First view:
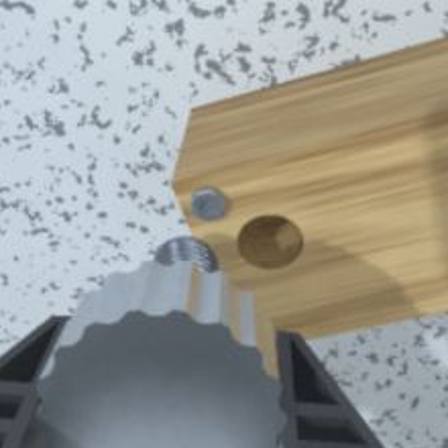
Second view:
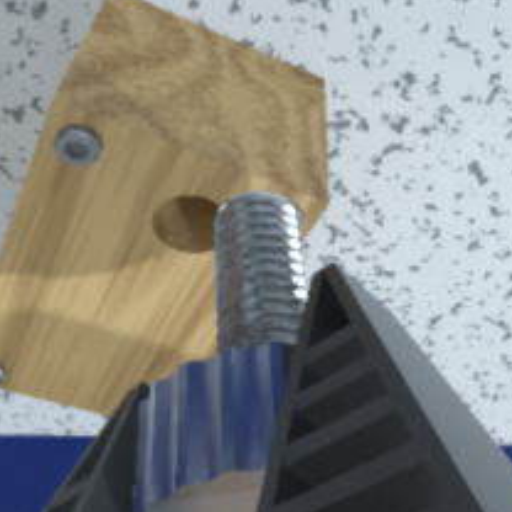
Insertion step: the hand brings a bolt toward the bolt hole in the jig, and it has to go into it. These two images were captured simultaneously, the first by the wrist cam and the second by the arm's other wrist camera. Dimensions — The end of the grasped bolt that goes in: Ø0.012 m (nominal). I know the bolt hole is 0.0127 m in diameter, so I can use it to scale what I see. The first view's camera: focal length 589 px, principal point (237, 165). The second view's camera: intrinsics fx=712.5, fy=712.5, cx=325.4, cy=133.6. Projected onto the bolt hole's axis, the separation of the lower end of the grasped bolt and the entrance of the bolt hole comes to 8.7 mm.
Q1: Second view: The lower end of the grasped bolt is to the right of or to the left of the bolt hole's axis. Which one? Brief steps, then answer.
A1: Leading end at (256, 215), bolt hole at (192, 225)
Gap along the axis ≈ 8.7 mm
Pushed straight in, it lands at (259, 176)
Its miss has a component of 60.1 px to the right
Scale that way ≈ 6.5 px/mm
Offset = 60.1 / 6.5 = 9.2 mm
Answer: right

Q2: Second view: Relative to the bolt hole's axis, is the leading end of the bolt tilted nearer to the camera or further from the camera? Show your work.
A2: If it were straight, the bolt would be seen about 43° from end-on
It's seen about 52° from end-on
Its tail end leans 52 - 43 = 9° further from the camera, so its leading end points nearer to the camera
Answer: nearer

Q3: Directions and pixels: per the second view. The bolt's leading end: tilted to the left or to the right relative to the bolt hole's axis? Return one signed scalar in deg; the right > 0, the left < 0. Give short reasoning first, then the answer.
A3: Leading end at (256, 215)
30 mm back along its center line: (270, 426)
If it were straight, that would be at (240, 407)
The difference has a component of 35.0 px to the right
At about 9.1 px/mm, that's 35.0 / 9.1 = 3.8 mm
Its tail end leans asin(3.8 / 30) = 7° that way, so its leading end points to the left
Answer: -7

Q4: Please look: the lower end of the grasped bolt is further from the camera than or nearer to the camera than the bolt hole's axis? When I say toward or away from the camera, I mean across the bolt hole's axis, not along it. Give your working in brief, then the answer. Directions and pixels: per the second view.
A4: The second view: leading end at (256, 215), bolt hole at (192, 225)
The first view: leading end at (186, 264), bolt hole at (270, 242)
Let g be the gap along the axis, d the offset away from the second view's camera, and s the offset to the right in the second view
s ≈ 9.2 mm
In the second view it looks -2.7 mm out along the axis: 0.7 g + 0.71 d - 0.04 s = -2.7
In the first view it looks 3.5 mm out along the axis: 0.57 g - 0.43 d - 0.7 s = 3.5
Solving: g = 8.6 mm, d = -11.7 mm
Answer: nearer
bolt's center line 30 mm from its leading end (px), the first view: (169, 370)
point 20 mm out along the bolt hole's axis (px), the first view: (272, 314)
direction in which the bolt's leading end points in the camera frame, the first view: [-0.01, -0.29, 0.96]
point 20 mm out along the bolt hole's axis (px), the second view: (173, 327)
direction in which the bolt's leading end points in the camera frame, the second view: [-0.12, -0.71, 0.70]
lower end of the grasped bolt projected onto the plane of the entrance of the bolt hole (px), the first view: (191, 236)

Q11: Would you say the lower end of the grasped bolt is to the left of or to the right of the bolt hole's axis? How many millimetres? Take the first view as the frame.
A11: left, 15.0 mm
